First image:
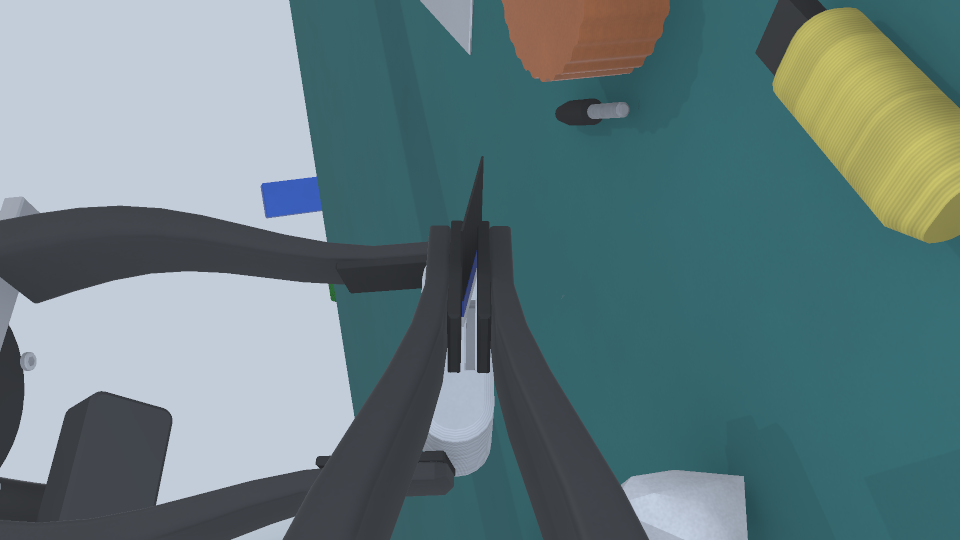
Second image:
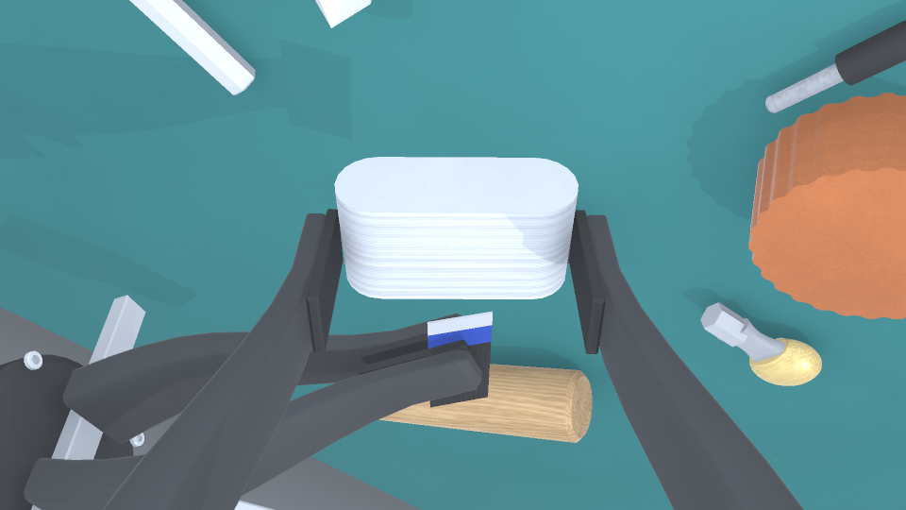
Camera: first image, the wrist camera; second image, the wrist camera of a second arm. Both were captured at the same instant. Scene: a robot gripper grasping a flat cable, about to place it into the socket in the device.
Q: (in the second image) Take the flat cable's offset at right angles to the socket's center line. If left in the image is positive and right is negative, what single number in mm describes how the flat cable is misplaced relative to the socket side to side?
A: -1 mm
